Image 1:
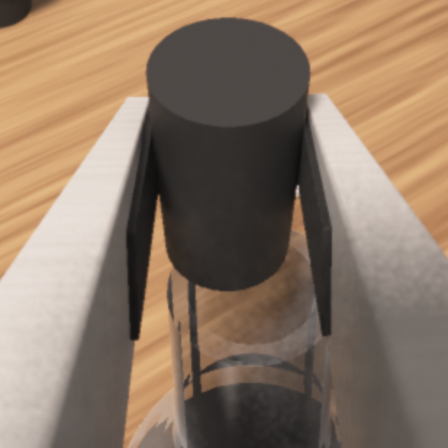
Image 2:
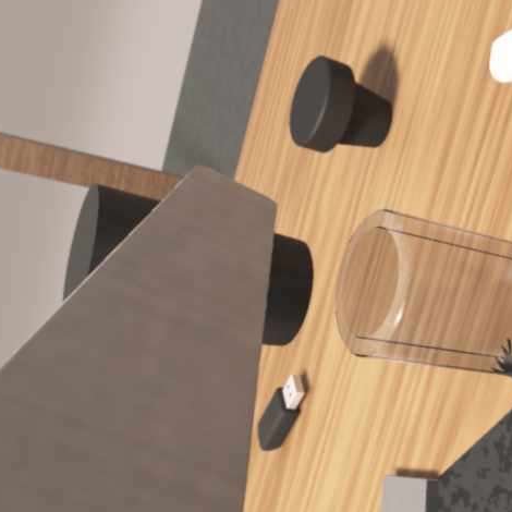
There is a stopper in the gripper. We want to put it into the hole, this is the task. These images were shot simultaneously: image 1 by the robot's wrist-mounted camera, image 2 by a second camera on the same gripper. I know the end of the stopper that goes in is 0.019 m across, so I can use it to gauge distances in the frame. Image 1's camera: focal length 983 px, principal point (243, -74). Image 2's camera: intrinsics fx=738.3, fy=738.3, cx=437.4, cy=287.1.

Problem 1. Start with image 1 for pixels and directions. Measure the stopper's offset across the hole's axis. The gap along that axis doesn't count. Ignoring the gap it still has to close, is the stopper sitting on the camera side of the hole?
Yes

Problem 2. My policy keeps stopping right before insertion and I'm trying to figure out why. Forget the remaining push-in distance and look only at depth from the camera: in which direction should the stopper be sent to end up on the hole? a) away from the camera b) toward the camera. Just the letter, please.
a

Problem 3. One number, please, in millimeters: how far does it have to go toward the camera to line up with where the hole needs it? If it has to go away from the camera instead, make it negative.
-2 mm

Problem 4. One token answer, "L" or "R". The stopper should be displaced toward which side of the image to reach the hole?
R

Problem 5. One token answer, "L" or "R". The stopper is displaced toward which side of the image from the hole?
L

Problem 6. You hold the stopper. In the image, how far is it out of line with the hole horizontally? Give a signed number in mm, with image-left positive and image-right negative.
+4 mm
